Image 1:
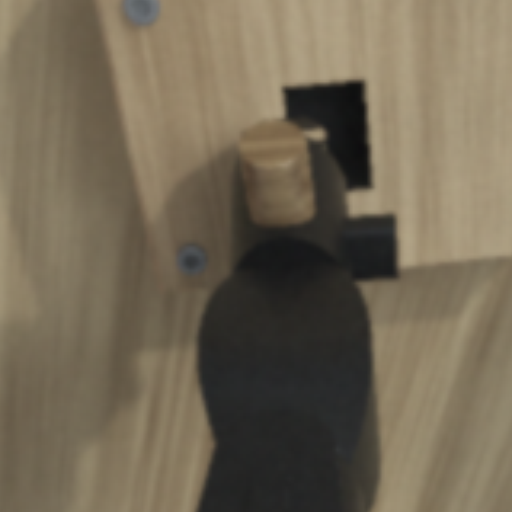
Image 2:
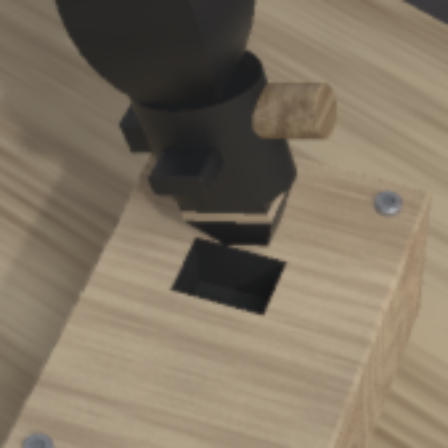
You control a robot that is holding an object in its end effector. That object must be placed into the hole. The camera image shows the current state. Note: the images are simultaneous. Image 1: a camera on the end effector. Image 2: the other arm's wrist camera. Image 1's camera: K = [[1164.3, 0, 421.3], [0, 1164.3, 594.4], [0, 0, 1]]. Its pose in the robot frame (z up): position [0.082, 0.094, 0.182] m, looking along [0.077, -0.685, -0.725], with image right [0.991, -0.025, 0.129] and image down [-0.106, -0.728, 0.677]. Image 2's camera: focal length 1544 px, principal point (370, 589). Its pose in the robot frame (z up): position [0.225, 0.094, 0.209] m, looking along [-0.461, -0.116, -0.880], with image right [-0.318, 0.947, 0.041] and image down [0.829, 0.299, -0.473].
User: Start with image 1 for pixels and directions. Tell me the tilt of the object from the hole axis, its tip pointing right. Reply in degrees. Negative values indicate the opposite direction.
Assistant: 4
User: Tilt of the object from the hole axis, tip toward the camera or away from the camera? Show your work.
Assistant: If it were straight, the object would be seen about 22° from end-on
It's seen about 40° from end-on
Its back end leans 40 - 22 = 18° away from the camera, so its tip points toward the camera
=> Toward
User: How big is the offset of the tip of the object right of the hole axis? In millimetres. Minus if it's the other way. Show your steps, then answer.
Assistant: Tip at (288, 142), hole at (329, 139)
Gap along the axis ≈ 4.2 mm
Pushed straight in, it lands at (286, 129)
Its miss has a component of 40.7 px left
Scale that way ≈ 7.66 px/mm
Offset = 40.7 / 7.66 = 5.3 mm
=> -5.3
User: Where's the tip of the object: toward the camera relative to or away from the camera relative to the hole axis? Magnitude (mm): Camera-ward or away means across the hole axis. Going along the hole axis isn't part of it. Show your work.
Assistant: Image 1: tip at (288, 142), hole at (329, 139)
Image 2: tip at (252, 233), hole at (229, 275)
Let g be the gap along the axis, d the offset away from image 1's camera, and s the offset to the right in image 1
s ≈ -5.3 mm
In image 1 it looks -0.5 mm out along the axis: 0.37 g + 0.93 d + 0.04 s = -0.5
In image 2 it looks 6.0 mm out along the axis: 0.64 g + 0.27 d - 0.72 s = 6.0
Solving: g = 4.3 mm, d = -2.0 mm
=> Toward, 2.0 mm
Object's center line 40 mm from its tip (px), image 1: (294, 389)
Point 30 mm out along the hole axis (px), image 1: (348, 244)
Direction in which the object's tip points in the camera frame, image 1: [-0.07, -0.87, 0.48]
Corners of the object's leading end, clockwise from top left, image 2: (236, 220), (280, 221), (268, 246), (223, 244)
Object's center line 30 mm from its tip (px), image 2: (186, 58)
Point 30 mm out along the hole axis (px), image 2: (220, 126)
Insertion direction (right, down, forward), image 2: [-0.04, 0.47, 0.88]
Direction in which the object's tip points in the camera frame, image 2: [0.23, 0.59, 0.77]
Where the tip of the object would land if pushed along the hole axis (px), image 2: (252, 252)
